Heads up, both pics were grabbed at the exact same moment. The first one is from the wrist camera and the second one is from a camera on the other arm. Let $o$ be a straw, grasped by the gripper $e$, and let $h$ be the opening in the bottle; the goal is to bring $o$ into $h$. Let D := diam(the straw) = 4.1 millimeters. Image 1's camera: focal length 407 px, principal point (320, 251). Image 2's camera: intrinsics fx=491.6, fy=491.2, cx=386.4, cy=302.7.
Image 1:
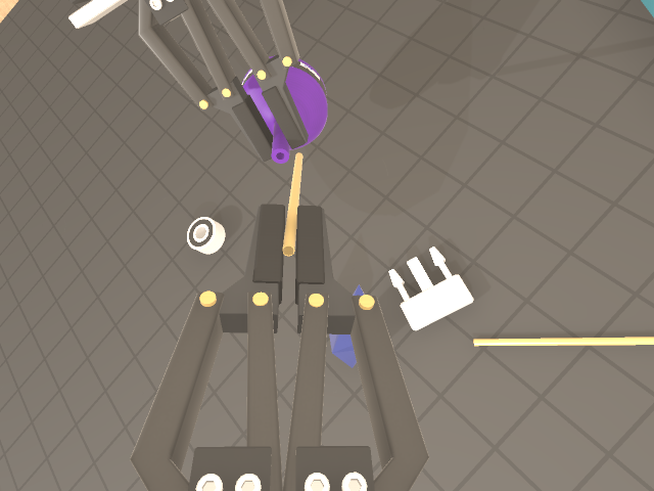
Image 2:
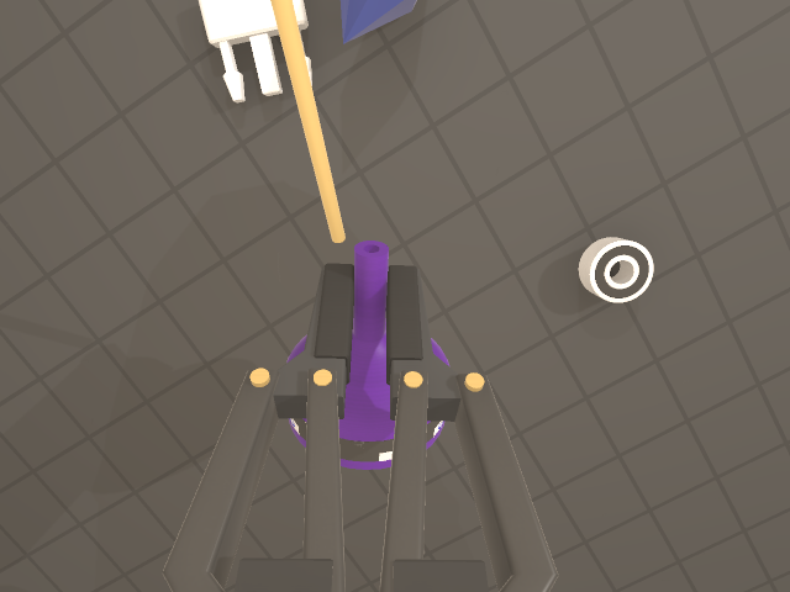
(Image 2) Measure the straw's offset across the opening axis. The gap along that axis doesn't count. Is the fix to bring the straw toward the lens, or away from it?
Toward the lens, 4.7 mm.

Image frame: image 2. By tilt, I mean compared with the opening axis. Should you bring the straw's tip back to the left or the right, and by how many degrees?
The left, 8°

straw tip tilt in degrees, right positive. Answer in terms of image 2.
8

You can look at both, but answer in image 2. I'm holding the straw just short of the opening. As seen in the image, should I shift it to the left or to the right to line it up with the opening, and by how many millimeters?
To the right, 9.6 mm

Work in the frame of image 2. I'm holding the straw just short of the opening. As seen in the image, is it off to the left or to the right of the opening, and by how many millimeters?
To the left, 9.6 mm

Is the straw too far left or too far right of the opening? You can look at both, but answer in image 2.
left

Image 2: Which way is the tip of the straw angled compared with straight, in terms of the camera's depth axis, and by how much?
Away from the camera, 18°

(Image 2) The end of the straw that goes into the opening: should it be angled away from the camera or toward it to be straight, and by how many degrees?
Toward the camera, 18°

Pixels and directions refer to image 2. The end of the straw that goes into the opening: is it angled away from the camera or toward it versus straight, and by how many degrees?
Away from the camera, 18°
